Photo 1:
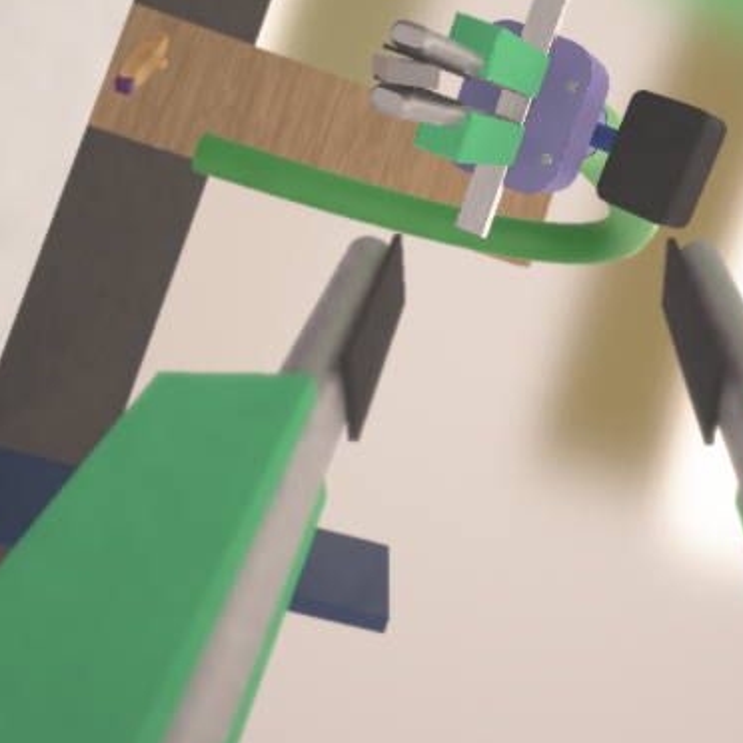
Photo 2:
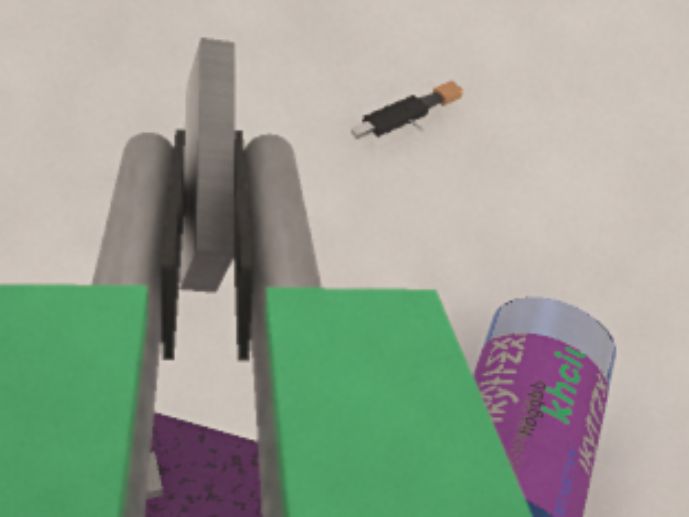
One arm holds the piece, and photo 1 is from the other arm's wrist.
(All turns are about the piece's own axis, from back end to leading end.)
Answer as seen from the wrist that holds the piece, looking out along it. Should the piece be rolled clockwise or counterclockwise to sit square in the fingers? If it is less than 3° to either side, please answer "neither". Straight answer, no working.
counterclockwise

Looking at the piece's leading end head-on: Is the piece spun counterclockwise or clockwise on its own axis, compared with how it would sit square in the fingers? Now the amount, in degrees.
counterclockwise, 11°

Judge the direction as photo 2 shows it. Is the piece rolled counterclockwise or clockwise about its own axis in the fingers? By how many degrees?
clockwise, 11°

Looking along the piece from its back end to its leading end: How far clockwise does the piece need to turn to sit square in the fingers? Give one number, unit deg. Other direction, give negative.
-11
